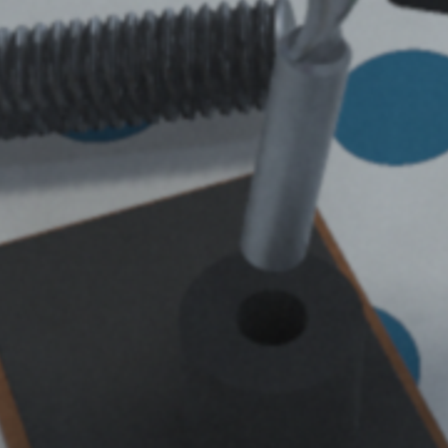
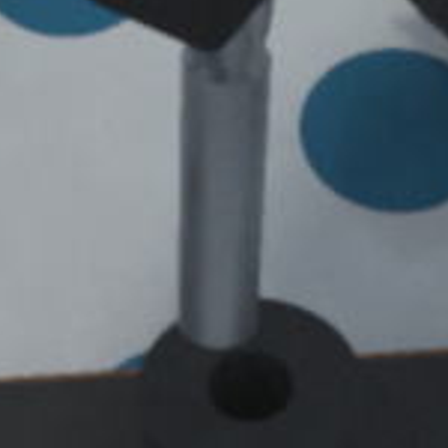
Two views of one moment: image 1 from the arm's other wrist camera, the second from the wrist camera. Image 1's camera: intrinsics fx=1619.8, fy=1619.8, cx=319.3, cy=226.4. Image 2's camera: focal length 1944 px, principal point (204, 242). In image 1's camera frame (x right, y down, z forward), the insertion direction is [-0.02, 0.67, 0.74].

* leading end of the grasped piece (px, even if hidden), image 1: (272, 250)
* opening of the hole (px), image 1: (271, 317)
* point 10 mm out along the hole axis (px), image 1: (271, 256)
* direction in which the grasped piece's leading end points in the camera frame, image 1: [-0.16, 0.66, 0.74]
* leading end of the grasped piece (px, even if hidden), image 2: (217, 324)
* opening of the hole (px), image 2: (250, 385)
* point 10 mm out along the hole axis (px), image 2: (248, 316)
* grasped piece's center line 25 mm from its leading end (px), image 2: (224, 97)
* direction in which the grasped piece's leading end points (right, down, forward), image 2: [-0.02, 0.74, 0.67]
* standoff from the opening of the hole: 8 mm
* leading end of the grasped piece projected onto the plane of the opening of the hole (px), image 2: (220, 378)
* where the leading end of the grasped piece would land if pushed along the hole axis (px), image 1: (272, 297)
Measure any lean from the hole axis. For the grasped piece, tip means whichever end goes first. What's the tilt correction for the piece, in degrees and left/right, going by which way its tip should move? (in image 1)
8° right
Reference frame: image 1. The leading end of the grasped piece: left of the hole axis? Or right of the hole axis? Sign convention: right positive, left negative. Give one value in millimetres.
0
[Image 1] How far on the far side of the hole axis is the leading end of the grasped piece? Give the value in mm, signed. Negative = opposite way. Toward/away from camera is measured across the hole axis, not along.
3
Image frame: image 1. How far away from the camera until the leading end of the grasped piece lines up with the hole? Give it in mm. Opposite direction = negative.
-3
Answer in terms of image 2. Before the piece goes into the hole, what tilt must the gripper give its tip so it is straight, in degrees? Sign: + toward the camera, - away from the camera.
-7°
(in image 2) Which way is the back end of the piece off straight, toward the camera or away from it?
Away from the camera, by 7°.
